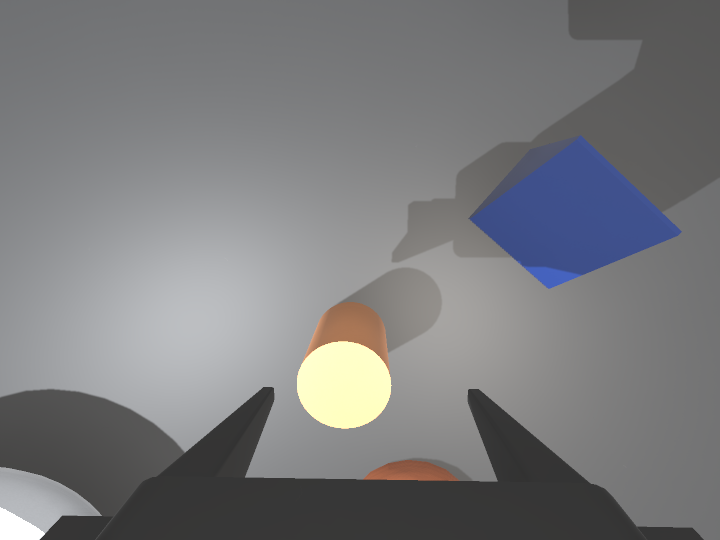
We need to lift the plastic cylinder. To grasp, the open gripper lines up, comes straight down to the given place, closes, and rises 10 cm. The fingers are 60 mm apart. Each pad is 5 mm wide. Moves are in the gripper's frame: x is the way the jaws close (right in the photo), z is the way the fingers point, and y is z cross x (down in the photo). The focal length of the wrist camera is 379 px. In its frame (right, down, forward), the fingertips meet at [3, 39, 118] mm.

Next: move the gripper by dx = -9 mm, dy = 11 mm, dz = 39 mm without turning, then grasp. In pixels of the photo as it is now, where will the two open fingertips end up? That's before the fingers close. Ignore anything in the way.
[278, 368] and [421, 369]

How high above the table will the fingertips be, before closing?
44 mm

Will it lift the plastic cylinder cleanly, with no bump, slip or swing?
Yes

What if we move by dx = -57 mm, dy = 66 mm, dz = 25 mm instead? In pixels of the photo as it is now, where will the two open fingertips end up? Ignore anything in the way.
[159, 506] and [303, 508]

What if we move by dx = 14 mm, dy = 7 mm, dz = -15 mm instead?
[313, 444] and [533, 447]
